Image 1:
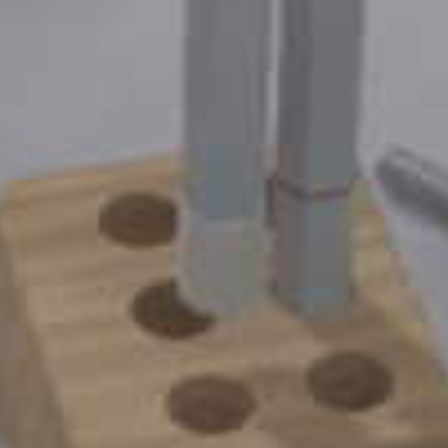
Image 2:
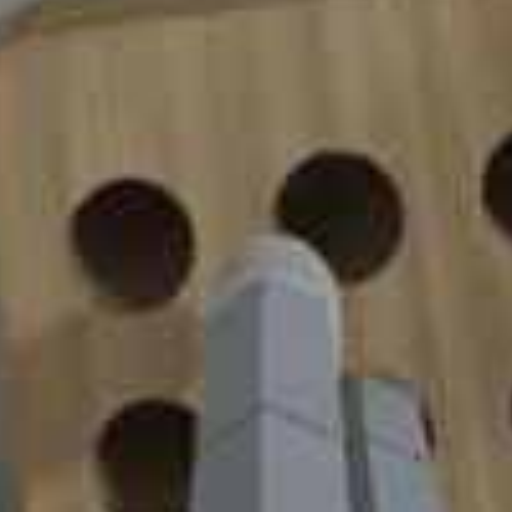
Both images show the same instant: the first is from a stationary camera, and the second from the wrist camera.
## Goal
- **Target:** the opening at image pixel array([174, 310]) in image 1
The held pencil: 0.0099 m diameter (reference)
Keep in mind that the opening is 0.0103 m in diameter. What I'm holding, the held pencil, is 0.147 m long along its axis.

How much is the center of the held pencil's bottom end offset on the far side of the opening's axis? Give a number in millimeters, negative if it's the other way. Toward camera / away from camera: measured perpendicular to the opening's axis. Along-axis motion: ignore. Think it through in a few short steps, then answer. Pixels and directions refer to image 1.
Leading end at x=220, y=293, opening at x=174, y=310
Gap along the axis ≈ 6.8 mm
Pushed straight in, it lands at x=219, y=337
Its miss has a component of 26.4 px nearer to the camera
Scale that way ≈ 5.76 px/mm
Offset = 26.4 / 5.76 = 4.6 mm
Final answer: -4.6
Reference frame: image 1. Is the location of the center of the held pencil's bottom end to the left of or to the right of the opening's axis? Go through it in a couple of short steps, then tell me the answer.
Leading end at x=220, y=293, opening at x=174, y=310
Gap along the axis ≈ 6.8 mm
Pushed straight in, it lands at x=219, y=337
Its miss has a component of 45.5 px to the right
Scale that way ≈ 8.63 px/mm
Offset = 45.5 / 8.63 = 5.3 mm
Final answer: right
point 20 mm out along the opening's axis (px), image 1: x=177, y=178
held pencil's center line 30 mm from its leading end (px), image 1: x=226, y=91
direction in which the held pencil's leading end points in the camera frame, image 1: [0.01, 0.80, 0.61]
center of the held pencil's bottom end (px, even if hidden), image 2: x=271, y=299
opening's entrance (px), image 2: x=338, y=218
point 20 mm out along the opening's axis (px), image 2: x=345, y=273
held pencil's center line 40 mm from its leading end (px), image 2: x=272, y=445
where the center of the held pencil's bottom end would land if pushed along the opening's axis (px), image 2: x=271, y=280
